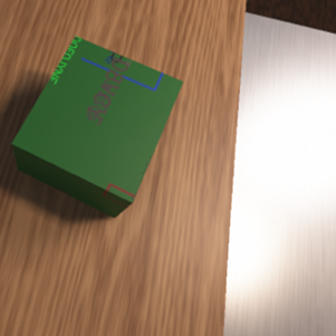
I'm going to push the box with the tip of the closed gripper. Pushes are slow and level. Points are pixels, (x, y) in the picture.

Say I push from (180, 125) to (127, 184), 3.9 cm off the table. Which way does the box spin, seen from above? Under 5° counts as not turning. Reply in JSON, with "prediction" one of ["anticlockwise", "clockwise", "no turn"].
{"prediction": "clockwise"}
